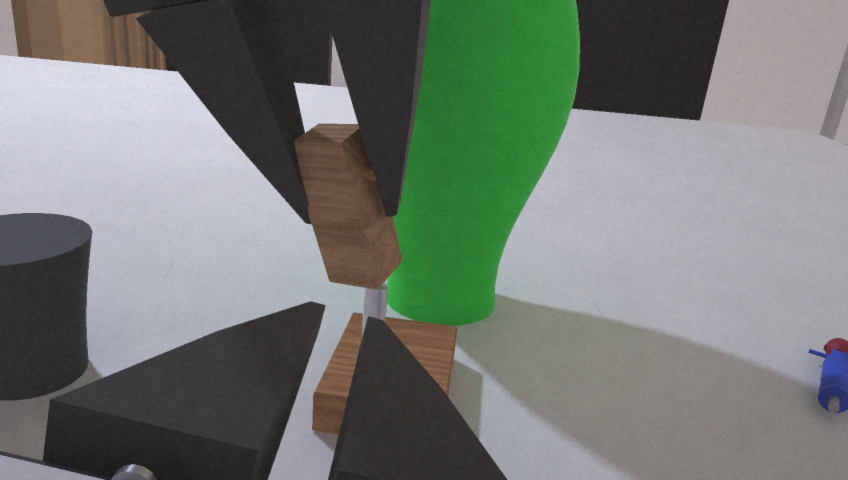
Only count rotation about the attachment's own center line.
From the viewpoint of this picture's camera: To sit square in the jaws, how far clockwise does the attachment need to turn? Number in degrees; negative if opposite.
-21
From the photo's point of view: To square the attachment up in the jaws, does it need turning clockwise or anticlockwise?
Anticlockwise
